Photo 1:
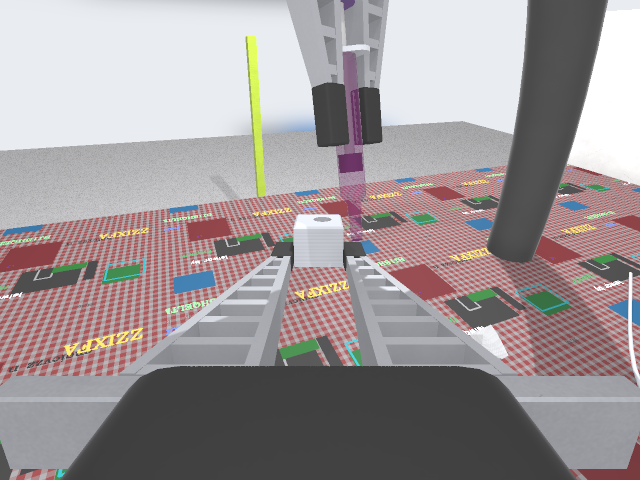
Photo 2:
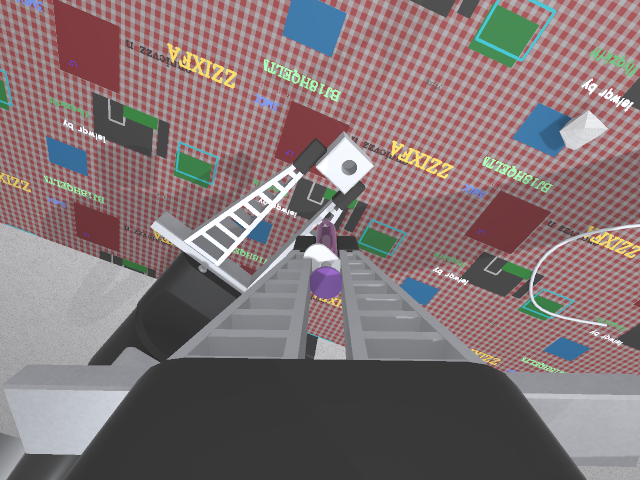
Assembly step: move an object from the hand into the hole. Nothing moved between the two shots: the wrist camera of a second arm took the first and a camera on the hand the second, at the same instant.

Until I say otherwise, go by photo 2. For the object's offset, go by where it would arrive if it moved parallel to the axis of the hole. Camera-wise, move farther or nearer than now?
Nearer

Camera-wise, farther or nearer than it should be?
Farther

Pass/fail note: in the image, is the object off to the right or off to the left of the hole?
Off to the left

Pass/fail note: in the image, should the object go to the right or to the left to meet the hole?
To the right

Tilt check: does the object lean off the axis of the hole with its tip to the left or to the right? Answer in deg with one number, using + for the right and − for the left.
-1

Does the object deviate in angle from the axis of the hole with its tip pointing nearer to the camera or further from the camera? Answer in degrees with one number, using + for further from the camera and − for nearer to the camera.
+9

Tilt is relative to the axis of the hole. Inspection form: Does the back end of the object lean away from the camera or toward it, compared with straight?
The back end leans 9° toward the camera.

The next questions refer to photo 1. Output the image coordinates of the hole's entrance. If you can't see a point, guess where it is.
(322, 219)

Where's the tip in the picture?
(356, 239)

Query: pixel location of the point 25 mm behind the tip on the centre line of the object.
(351, 168)

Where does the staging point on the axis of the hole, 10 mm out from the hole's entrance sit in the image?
(322, 196)

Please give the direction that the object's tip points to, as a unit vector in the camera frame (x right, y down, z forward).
[0.10, 0.97, 0.21]

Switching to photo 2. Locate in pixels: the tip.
(326, 221)

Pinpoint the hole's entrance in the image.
(349, 167)

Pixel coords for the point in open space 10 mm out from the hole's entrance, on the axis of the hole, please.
(350, 173)

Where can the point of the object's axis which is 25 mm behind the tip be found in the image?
(326, 235)

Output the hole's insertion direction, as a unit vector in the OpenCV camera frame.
[0.03, -0.45, 0.89]

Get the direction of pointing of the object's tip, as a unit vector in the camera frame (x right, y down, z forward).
[0.02, -0.31, 0.95]

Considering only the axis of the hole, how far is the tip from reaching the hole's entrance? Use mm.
0 mm

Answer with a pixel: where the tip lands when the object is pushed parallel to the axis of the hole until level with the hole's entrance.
(326, 221)

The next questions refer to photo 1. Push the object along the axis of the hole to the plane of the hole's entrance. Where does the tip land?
(356, 241)

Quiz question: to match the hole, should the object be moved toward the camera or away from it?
Away from it

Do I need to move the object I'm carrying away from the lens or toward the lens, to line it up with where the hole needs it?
I need to move it away from the lens.
